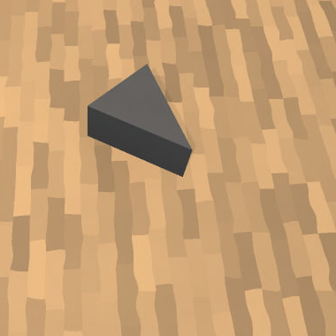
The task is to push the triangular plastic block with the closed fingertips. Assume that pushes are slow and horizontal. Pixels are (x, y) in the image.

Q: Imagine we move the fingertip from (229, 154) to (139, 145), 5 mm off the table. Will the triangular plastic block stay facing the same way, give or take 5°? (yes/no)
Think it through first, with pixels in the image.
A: In the image, it goes mostly left.
The center of mass is at (139, 120). Projected to the push's height, it's at (137, 129).
The push's line passes below the center of mass.
Pushing left, below the center of mass, turns it clockwise.
Answer: no
